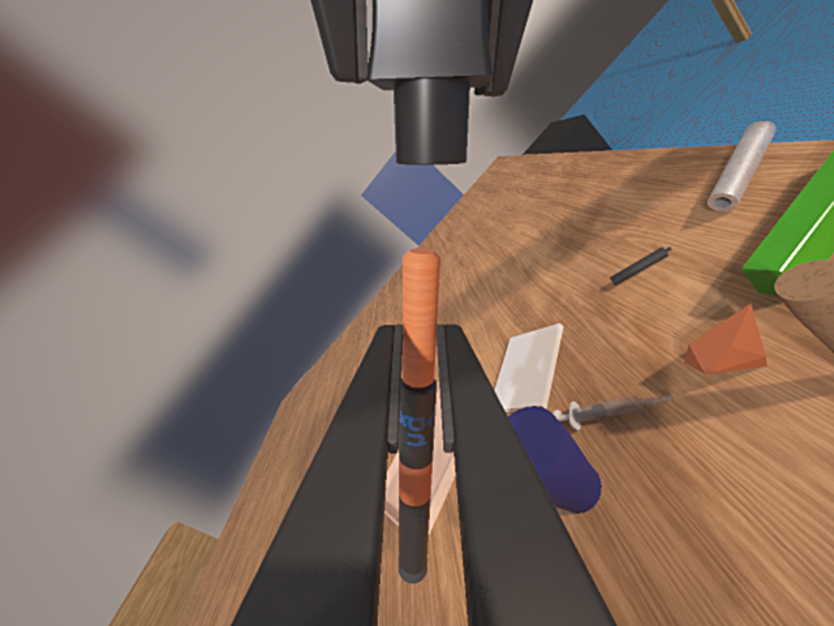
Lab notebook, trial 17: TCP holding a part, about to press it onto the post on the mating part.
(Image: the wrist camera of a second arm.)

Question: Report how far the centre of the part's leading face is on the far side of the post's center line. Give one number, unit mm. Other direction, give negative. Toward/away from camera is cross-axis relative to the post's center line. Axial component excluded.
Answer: +1.7
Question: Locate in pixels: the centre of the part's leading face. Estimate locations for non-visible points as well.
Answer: (431, 163)
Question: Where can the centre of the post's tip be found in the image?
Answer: (421, 250)
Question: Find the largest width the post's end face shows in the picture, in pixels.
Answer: 25 px
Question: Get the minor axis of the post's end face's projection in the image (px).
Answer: 6 px
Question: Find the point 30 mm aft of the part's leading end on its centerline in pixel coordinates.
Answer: (432, 10)
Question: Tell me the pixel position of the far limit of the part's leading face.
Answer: (430, 161)
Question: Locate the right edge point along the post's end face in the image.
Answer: (434, 251)
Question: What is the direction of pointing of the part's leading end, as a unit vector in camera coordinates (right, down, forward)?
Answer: [0.01, 0.90, 0.43]
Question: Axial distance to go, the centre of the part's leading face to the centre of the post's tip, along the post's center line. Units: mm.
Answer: 22.0 mm
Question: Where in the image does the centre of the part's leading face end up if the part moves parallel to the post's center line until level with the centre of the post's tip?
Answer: (428, 249)
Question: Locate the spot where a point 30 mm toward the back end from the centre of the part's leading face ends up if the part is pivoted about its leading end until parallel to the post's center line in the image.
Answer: (436, 11)
